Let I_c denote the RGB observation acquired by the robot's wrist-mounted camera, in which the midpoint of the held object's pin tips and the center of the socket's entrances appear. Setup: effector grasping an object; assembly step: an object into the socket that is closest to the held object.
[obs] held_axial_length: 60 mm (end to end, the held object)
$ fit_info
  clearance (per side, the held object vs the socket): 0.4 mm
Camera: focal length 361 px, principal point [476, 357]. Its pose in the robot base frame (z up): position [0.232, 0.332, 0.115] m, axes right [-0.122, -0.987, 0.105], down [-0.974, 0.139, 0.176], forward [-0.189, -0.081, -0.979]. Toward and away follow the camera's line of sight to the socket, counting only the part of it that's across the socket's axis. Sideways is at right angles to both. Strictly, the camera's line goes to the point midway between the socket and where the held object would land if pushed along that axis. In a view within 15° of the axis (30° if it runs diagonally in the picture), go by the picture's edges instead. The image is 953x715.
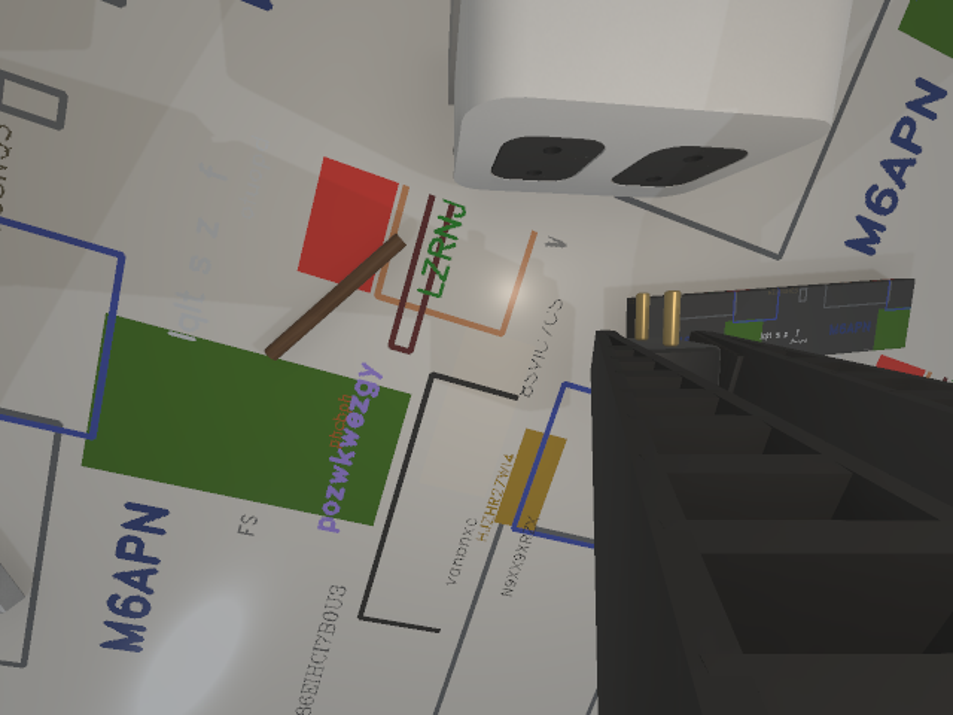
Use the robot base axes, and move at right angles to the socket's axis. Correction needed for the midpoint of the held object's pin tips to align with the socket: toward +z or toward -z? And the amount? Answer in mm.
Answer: -z, 3.0 mm
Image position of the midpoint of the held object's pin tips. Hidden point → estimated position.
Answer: [656, 291]
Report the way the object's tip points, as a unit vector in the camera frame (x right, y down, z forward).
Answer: [-0.04, -0.99, -0.14]
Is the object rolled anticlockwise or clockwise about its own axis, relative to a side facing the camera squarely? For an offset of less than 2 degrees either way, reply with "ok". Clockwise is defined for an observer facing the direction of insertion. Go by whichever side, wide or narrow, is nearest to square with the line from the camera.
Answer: clockwise
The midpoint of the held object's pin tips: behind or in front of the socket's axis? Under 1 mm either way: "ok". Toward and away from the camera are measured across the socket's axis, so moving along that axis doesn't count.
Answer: in front
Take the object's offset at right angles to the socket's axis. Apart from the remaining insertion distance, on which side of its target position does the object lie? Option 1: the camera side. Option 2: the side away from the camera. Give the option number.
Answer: 1
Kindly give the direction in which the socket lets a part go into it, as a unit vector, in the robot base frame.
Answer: [0.99, -0.14, 0.00]
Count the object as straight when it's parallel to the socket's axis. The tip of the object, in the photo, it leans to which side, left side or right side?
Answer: left
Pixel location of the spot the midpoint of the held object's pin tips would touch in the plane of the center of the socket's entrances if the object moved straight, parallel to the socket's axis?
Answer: [669, 166]
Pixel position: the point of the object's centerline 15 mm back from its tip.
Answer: [655, 338]
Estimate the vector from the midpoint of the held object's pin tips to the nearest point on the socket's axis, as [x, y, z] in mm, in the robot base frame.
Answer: [-0.4, -2.7, -3.0]
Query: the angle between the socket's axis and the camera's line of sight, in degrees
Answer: 74 degrees
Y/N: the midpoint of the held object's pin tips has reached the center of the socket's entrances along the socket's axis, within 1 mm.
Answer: no
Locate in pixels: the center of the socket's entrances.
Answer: [671, 169]
